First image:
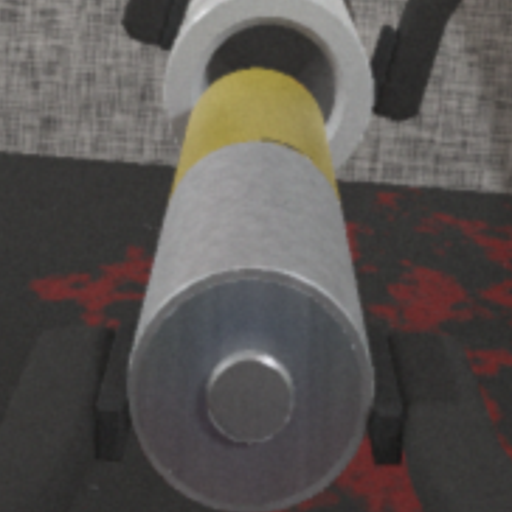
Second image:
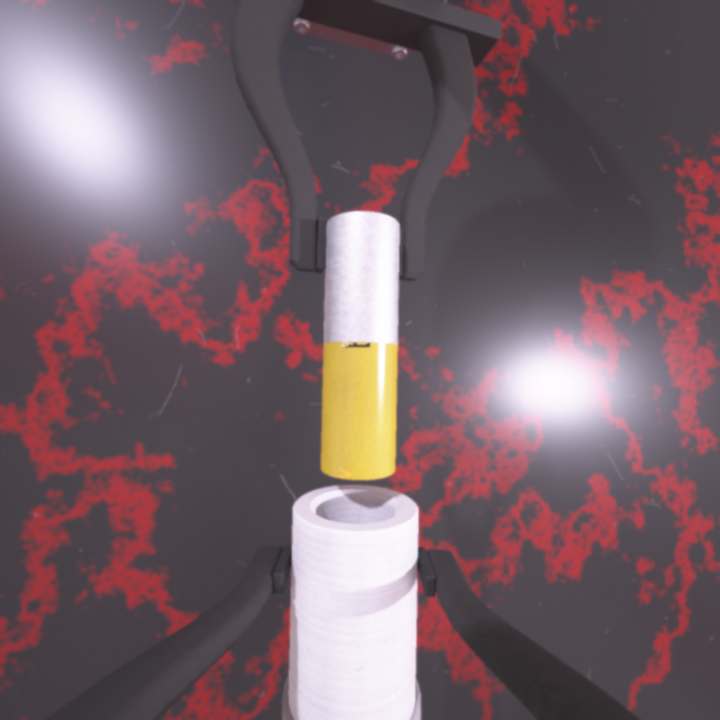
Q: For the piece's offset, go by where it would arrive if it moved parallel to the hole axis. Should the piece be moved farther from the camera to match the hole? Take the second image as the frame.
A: No
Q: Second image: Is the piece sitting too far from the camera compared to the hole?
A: Yes
